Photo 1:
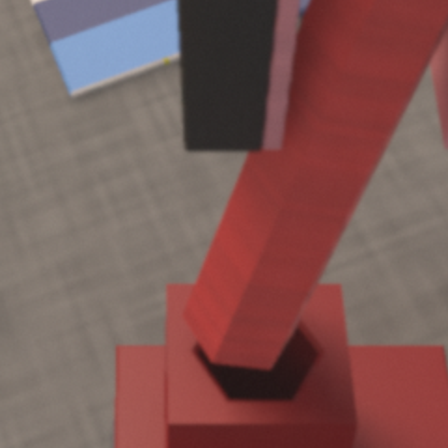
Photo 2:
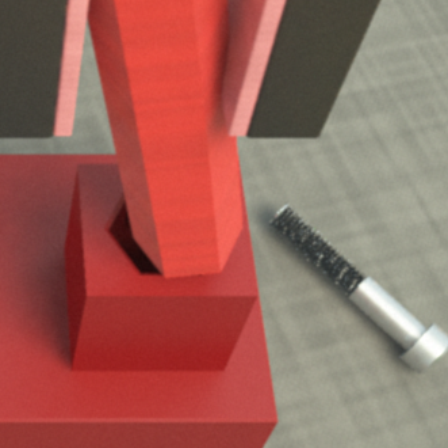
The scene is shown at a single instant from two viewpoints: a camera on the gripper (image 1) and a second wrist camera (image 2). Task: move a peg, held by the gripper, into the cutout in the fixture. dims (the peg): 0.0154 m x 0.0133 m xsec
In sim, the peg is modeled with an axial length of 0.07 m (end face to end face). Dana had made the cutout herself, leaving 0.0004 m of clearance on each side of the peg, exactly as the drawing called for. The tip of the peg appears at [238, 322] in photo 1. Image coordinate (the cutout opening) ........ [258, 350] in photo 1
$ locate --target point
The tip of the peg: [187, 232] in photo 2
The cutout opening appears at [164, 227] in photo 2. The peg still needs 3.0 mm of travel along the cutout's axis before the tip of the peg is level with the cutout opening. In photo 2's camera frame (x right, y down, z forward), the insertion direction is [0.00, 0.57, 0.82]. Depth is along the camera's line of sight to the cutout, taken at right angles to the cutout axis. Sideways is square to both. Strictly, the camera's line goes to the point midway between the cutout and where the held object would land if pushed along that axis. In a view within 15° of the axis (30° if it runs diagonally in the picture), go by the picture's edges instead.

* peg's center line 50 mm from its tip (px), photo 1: [359, 57]
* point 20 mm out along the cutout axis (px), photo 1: [267, 260]
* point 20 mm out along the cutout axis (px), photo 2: [185, 155]
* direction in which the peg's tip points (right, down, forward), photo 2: [0.21, 0.54, 0.81]
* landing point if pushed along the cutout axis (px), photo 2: [184, 242]
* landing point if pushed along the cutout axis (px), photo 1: [237, 335]
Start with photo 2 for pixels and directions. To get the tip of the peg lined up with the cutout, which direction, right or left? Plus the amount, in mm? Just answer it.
left, 3 mm
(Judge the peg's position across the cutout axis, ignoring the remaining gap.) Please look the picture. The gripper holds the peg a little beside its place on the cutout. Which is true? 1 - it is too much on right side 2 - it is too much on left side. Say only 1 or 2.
1
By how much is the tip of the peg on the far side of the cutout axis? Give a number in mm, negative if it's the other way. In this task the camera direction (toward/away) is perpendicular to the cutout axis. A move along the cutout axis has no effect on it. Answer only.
-1
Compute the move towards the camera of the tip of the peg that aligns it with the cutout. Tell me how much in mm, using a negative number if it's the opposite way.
-1
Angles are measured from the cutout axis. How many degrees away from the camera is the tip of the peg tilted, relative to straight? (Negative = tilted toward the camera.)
5.3°
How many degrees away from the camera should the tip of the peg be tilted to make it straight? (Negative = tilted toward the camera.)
-5.3°
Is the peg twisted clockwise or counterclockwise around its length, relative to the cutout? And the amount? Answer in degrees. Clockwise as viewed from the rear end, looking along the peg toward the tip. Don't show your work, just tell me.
0.0°
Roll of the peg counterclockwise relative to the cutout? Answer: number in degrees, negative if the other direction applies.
0.0
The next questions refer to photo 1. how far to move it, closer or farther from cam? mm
closer, 2 mm
